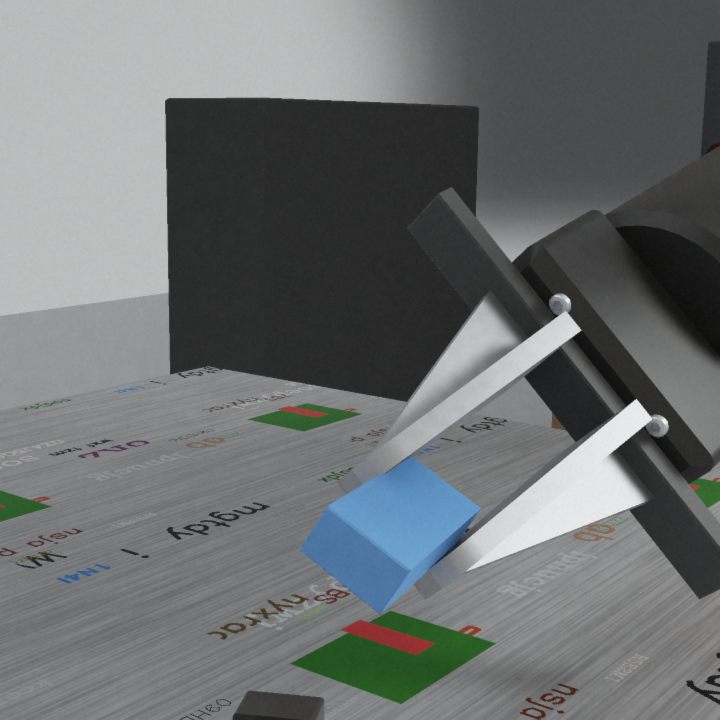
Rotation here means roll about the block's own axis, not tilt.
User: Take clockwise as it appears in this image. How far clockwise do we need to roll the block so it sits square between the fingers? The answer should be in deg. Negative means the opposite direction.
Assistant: +17
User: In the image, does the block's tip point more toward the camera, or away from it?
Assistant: toward
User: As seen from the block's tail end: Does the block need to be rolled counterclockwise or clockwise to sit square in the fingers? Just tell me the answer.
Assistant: counterclockwise
